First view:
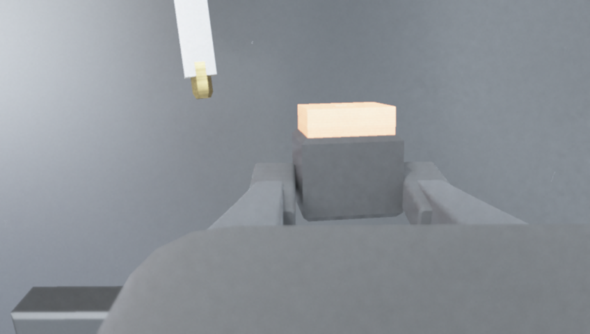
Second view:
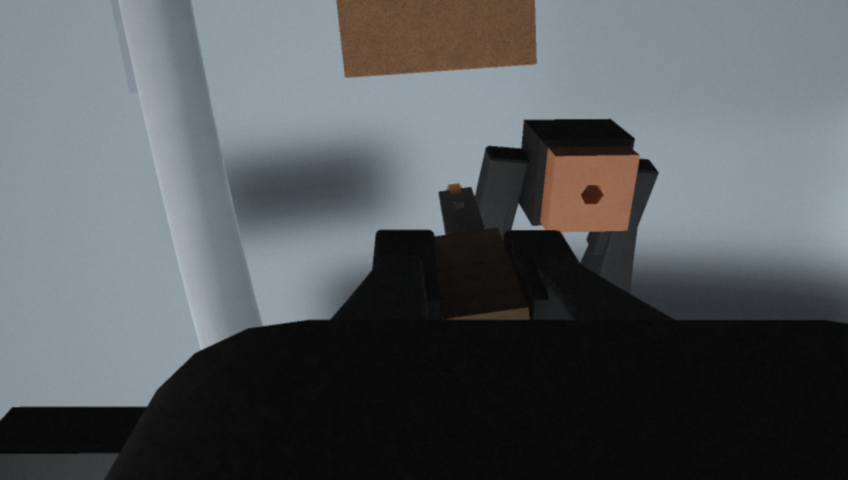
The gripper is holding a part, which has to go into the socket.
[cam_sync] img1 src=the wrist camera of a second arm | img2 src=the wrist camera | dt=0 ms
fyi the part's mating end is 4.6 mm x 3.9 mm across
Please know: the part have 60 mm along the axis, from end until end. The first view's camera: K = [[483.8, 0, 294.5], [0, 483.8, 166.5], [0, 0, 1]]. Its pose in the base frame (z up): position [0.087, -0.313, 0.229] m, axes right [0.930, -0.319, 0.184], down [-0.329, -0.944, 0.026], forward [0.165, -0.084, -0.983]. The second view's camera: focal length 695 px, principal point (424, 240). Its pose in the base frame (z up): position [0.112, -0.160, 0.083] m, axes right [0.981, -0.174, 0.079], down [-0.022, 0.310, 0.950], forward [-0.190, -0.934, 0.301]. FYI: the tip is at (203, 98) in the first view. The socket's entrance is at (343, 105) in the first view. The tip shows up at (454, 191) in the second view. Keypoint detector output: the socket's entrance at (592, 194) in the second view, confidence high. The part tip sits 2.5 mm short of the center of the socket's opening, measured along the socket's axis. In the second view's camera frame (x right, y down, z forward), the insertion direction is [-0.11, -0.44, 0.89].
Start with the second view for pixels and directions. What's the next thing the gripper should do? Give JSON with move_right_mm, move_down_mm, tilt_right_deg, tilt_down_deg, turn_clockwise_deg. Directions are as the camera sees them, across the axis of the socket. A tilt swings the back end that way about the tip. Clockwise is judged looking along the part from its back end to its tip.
{"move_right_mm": 31.2, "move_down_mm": 3.2, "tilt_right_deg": 5, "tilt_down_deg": 5, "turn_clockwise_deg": 9}
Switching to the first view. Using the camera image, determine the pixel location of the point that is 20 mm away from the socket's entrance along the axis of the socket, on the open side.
(342, 13)
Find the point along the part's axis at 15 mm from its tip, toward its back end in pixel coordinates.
(194, 30)
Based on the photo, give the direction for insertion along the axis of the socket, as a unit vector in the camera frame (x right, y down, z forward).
[0.03, 0.98, 0.19]
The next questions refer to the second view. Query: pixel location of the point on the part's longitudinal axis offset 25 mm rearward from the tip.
(464, 232)
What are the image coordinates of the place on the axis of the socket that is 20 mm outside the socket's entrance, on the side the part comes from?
(626, 233)
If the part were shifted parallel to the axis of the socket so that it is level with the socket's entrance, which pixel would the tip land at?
(452, 186)
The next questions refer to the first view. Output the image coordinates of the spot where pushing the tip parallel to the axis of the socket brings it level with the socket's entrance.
(204, 109)
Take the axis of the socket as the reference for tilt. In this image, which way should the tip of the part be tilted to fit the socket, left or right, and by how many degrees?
Left, 5 degrees
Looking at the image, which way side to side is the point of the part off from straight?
Right
